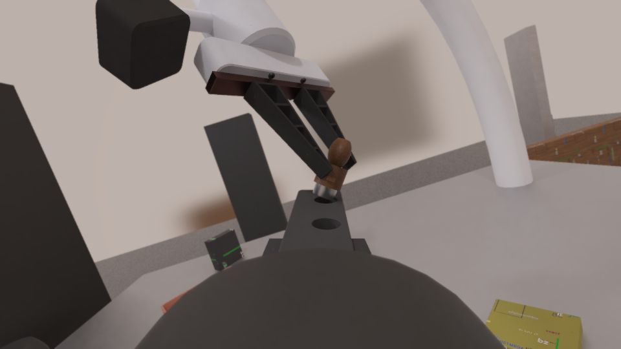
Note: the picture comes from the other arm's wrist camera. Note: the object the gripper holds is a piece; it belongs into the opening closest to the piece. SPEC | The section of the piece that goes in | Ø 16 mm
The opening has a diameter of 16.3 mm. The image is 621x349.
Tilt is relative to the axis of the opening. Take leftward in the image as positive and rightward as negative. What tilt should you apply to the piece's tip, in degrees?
-20°
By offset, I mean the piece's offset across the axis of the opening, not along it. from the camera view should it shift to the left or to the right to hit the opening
to the right
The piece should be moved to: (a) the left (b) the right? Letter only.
b
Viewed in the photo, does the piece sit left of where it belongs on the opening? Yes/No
Yes
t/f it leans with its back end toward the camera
false
